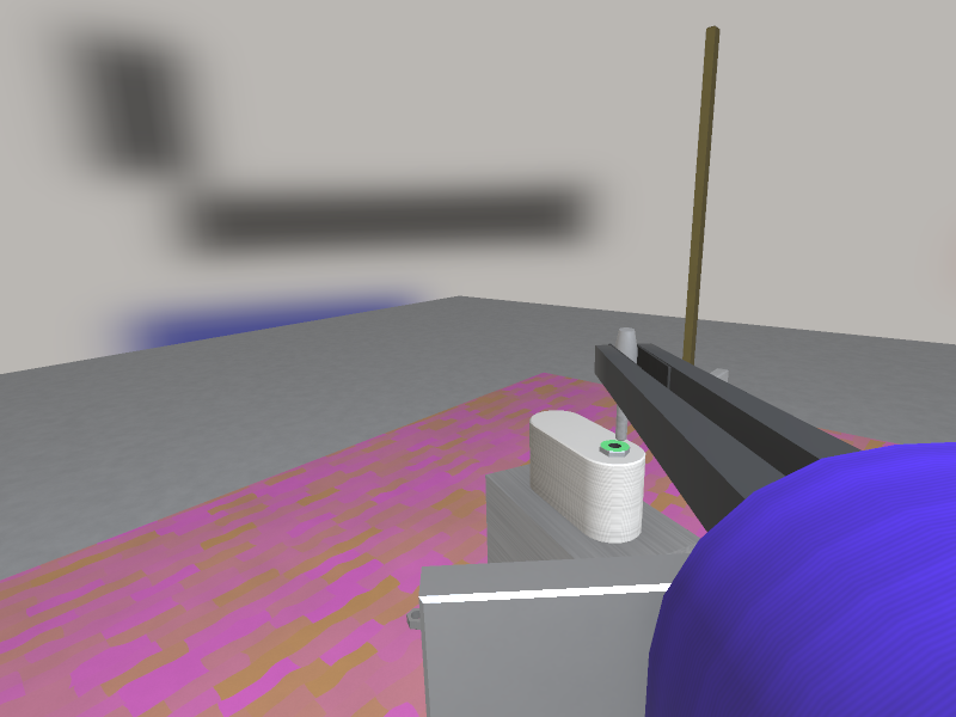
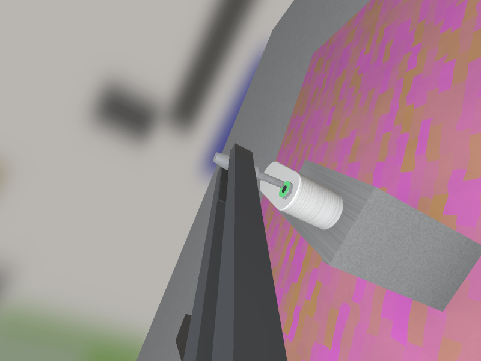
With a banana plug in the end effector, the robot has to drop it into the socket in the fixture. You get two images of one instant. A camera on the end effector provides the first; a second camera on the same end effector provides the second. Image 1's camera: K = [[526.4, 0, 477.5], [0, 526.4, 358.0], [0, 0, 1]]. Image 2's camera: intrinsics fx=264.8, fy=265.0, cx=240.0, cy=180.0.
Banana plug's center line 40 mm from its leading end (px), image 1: [626, 333]
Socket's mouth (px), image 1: [614, 445]
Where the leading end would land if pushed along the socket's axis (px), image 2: [286, 186]
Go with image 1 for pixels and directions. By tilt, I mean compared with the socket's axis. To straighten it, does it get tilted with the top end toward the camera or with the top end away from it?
Top away
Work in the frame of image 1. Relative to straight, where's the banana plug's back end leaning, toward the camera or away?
It's leaning toward the camera.
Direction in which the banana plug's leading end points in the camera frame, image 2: [0.88, 0.34, 0.34]
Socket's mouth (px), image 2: [284, 189]
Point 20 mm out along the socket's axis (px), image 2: [253, 174]
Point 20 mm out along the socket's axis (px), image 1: [616, 393]
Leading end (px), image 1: [620, 439]
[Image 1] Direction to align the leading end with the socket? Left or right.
Left
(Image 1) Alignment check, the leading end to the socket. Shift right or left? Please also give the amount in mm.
Left, 2.0 mm
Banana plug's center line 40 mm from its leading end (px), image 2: [217, 158]
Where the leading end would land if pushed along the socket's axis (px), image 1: [620, 445]
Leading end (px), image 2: [282, 184]
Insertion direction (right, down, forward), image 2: [0.87, 0.41, 0.28]
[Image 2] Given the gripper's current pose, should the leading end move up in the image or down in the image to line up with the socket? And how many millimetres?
Down, 1.8 mm
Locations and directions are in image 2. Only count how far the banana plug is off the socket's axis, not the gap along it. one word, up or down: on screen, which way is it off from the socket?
up
